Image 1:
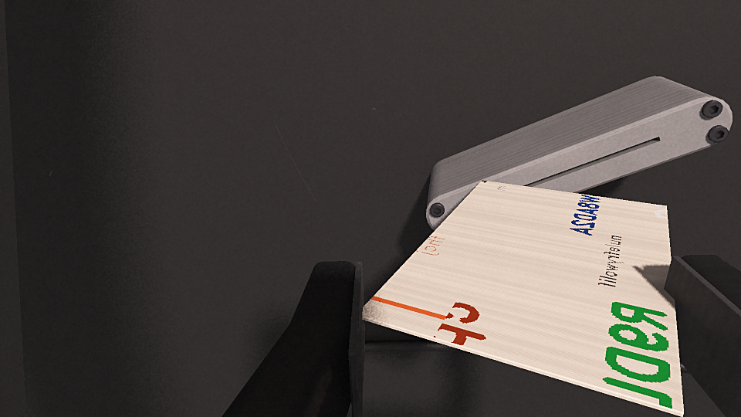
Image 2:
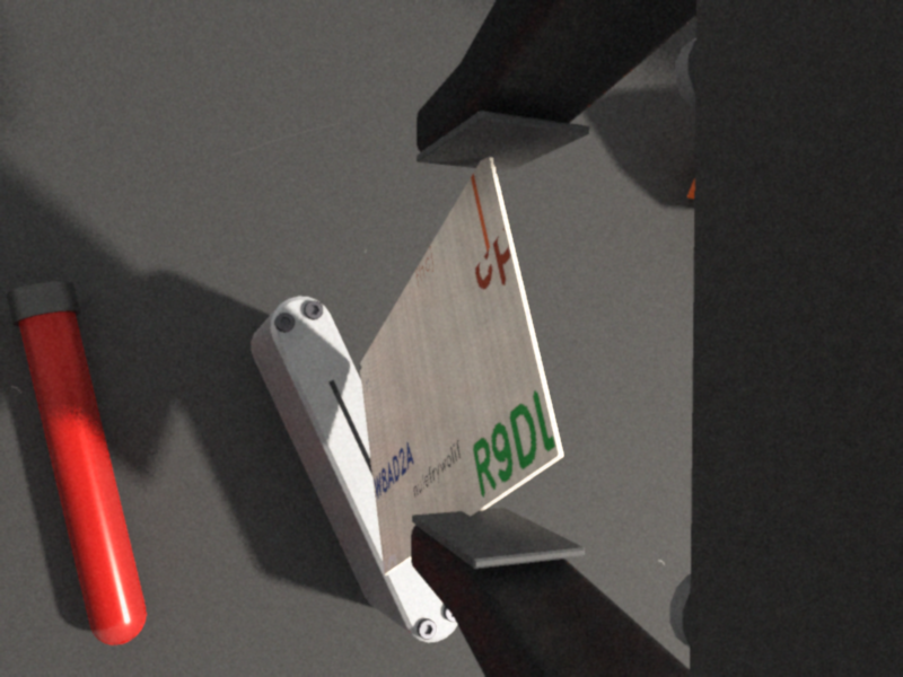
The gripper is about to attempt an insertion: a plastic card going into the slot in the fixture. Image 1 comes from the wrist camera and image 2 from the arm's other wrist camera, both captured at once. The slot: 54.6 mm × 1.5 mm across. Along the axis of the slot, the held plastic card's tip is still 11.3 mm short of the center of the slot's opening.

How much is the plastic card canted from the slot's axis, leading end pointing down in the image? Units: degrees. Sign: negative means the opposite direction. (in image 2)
19
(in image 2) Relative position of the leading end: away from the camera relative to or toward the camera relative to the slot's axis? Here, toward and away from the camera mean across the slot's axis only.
Toward
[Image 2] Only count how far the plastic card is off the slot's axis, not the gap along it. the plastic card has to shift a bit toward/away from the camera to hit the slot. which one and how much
away, 4.1 mm
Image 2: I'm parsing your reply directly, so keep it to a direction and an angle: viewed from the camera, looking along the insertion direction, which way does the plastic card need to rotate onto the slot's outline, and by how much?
counterclockwise 24°
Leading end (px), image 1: [566, 193]
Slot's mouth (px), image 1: [571, 170]
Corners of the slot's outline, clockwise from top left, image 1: [492, 196], [656, 137], [657, 141], [494, 200]
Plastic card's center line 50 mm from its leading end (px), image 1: [536, 263]
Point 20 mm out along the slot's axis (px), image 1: [586, 192]
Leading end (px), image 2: [372, 463]
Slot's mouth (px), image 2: [374, 474]
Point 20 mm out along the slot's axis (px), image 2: [397, 477]
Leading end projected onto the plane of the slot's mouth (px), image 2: [360, 462]
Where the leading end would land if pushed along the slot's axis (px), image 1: [559, 180]
